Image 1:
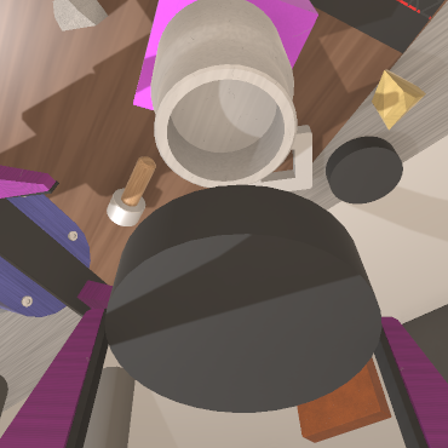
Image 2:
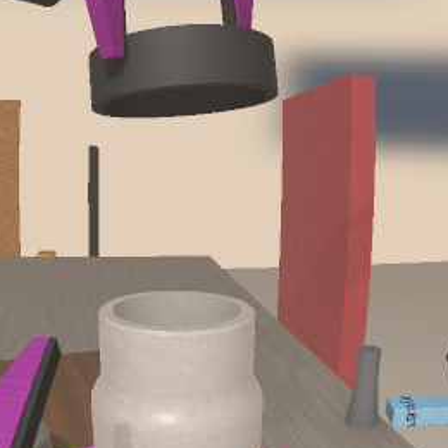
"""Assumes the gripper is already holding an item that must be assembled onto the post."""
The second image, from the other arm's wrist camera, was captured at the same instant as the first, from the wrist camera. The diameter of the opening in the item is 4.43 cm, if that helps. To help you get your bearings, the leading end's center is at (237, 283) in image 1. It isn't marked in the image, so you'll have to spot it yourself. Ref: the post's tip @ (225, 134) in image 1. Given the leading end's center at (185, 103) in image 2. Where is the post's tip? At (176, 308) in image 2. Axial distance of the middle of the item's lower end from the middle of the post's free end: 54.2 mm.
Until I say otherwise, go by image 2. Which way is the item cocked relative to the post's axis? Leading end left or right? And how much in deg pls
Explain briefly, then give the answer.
Leading end at (185, 103)
10 mm back along its center line: (182, 66)
If it were straight, that would be at (186, 66)
The difference has a component of 3.7 px left
At about 3.85 px/mm, that's 3.7 / 3.85 = 1.0 mm
Its back end leans asin(1.0 / 10) = 6° that way, so its leading end points right
Final answer: 6° right
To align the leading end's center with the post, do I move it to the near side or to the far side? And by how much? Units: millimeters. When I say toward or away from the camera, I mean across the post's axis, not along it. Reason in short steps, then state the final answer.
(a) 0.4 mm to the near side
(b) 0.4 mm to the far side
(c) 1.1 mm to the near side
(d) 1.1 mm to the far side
Image 2: leading end at (185, 103), post at (176, 308)
Image 1: leading end at (237, 283), post at (225, 134)
Let g be the gap along the axis, d the offset away from image 2's camera, and s the offset to the right in image 2
s ≈ 1.6 mm
In image 2 it looks 51.9 mm out along the axis: 0.96 g + 0.27 d = 51.9
In image 1 it looks -0.1 mm across the axis (right is positive): 0.85 d + 0.52 s = -0.1
Solving: g = 54.4 mm, d = -1.1 mm
Final answer: d
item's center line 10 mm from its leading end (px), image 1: (239, 323)
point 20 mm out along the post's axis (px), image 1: (228, 175)
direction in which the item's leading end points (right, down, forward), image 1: [0.05, -0.58, 0.81]
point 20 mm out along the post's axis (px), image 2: (177, 234)
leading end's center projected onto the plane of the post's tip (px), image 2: (183, 309)
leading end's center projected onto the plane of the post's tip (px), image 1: (225, 140)
